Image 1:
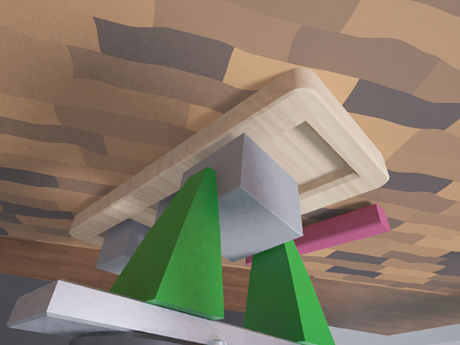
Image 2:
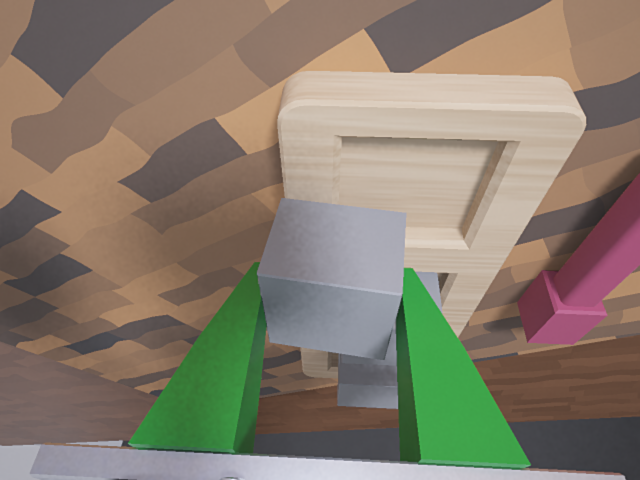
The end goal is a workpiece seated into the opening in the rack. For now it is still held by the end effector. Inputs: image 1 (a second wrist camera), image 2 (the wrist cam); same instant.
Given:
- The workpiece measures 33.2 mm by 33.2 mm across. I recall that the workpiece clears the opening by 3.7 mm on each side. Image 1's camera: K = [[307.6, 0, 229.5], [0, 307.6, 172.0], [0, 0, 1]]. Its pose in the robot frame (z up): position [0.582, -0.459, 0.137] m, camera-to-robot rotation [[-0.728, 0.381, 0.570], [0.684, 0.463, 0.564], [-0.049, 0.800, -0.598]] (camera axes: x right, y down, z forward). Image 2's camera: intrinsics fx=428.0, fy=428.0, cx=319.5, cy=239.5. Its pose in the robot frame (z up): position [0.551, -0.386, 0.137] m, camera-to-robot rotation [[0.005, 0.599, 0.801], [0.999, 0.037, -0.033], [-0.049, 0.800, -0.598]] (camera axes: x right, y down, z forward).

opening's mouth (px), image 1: x=289, y=172
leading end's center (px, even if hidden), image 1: x=240, y=176
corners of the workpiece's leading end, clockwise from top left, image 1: x=184, y=172, x=244, y=132, x=295, y=181, x=237, y=210
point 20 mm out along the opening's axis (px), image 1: x=292, y=212
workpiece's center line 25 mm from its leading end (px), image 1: x=236, y=227
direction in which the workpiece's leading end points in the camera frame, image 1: [0.08, -0.71, 0.70]
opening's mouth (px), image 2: x=411, y=200
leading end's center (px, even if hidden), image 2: x=340, y=244
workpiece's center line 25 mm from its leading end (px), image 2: x=327, y=318
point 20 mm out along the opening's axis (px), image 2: x=417, y=259
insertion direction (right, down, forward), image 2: [0.05, -0.80, 0.60]
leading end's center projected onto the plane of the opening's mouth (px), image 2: x=341, y=223
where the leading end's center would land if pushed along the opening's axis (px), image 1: x=240, y=162

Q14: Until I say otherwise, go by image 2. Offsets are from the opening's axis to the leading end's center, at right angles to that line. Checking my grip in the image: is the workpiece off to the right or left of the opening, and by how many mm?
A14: Left, 20.5 mm

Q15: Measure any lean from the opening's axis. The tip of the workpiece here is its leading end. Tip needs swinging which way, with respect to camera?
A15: Toward the camera.

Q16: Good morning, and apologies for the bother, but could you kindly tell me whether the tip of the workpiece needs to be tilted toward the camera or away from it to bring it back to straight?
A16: Toward

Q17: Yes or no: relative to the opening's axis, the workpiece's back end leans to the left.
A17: yes

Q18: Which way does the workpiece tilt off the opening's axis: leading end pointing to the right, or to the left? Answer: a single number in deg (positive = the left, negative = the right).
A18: -6.2

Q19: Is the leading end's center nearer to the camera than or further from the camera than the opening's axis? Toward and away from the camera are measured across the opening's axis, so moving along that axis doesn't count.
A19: further
